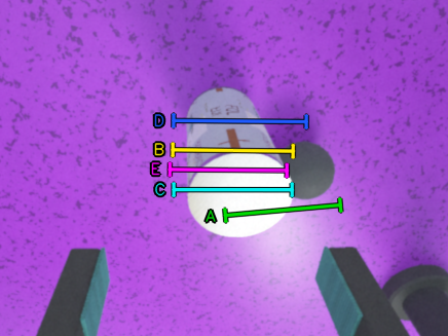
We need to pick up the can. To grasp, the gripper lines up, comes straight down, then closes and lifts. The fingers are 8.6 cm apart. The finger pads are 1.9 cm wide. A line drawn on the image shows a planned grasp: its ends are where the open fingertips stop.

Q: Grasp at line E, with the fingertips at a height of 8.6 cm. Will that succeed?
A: Yes.
